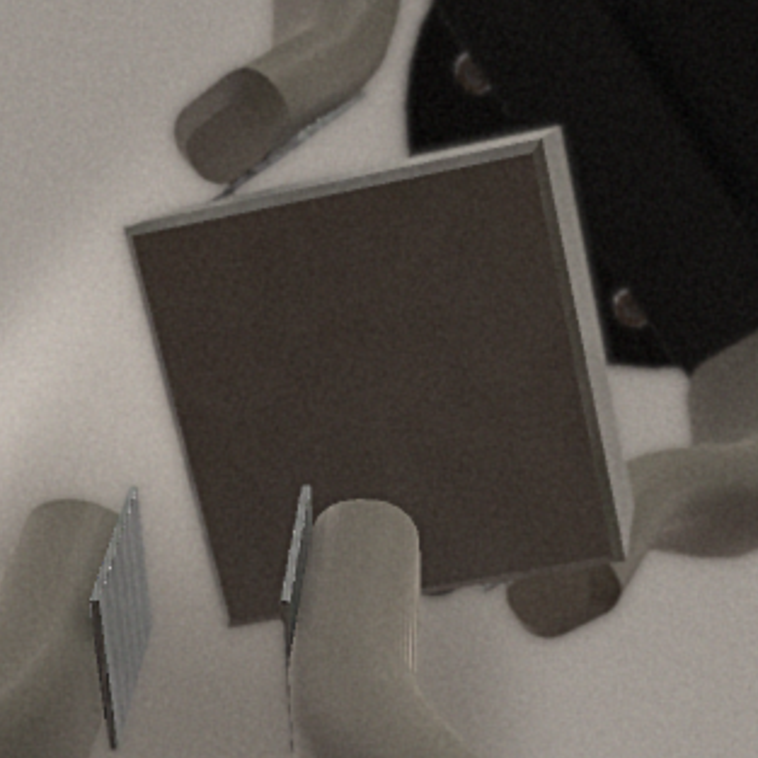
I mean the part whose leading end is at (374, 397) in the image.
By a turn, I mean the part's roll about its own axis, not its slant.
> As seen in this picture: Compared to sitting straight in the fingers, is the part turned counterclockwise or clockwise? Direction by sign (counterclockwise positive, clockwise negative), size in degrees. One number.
-23

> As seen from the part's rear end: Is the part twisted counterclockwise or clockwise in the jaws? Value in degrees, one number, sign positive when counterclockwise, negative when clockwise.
23

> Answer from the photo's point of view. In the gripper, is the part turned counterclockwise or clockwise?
Clockwise
